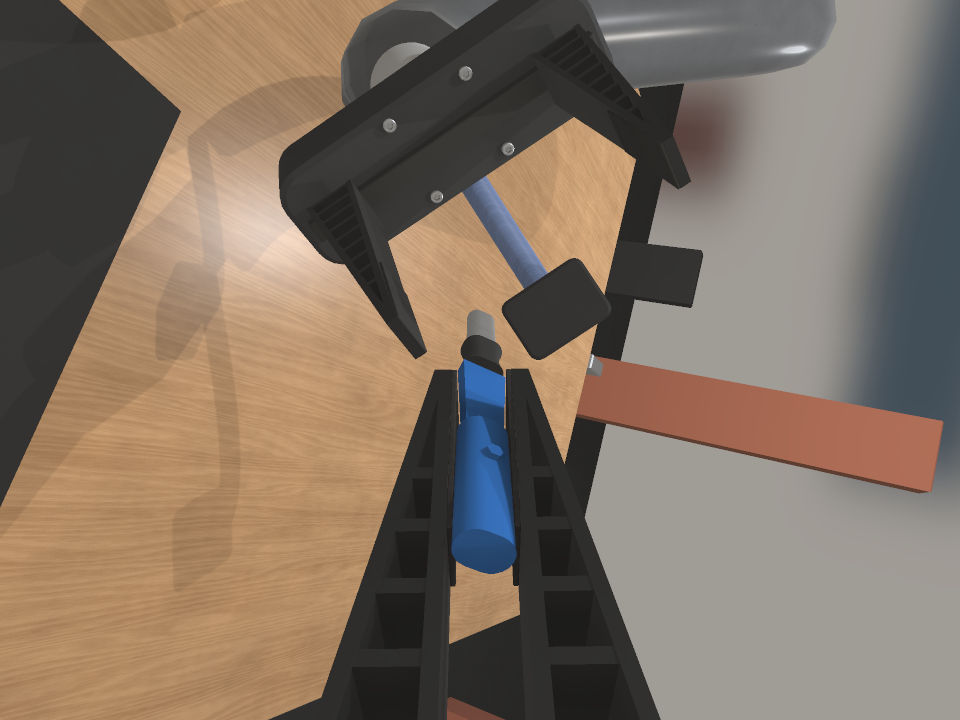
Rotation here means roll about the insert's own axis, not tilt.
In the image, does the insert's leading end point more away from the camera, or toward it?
away

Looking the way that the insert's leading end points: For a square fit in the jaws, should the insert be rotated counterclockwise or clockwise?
counterclockwise

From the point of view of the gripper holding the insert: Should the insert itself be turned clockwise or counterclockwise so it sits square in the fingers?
counterclockwise

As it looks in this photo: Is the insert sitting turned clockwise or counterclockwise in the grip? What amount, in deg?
clockwise, 27°

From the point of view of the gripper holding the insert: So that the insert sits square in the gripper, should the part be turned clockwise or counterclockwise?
counterclockwise
